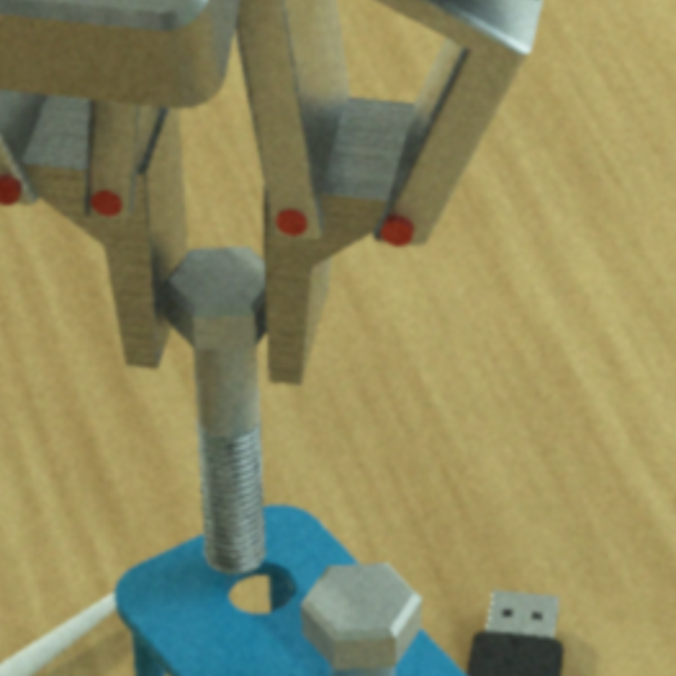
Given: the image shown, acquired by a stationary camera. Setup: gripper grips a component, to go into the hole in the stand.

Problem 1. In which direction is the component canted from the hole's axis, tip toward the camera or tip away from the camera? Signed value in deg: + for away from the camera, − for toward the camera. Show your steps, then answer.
If it were straight, the component would be seen about 45° from end-on
It's seen about 45° from end-on
Its top leans 45 - 45 = 0°
So: 0

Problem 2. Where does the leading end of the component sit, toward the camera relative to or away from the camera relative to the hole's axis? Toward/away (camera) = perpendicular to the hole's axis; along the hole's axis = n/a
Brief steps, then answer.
Tip at (235, 554), hole at (259, 587)
Gap along the axis ≈ 2.7 mm
Pushed straight in, it lands at (235, 566)
Its miss has a component of 22.1 px away from the camera
Scale that way ≈ 4.46 px/mm
Offset = 22.1 / 4.46 = 5.0 mm
So: Away
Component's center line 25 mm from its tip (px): (229, 439)
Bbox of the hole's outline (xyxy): [227, 564, 292, 610]
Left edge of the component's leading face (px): (205, 555)
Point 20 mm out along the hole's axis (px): (256, 496)
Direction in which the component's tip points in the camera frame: [0.05, 0.73, 0.69]
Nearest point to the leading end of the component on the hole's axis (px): (259, 575)
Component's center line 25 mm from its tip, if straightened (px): (229, 439)
